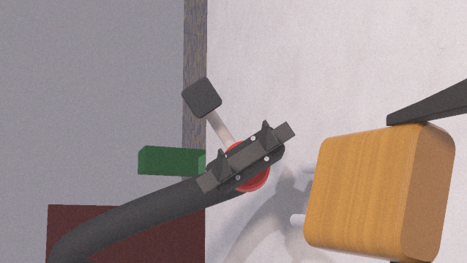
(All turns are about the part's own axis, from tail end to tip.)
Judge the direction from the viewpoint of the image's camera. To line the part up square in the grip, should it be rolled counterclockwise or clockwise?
counterclockwise
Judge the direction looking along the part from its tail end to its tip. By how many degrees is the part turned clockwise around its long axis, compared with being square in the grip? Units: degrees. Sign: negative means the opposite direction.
16
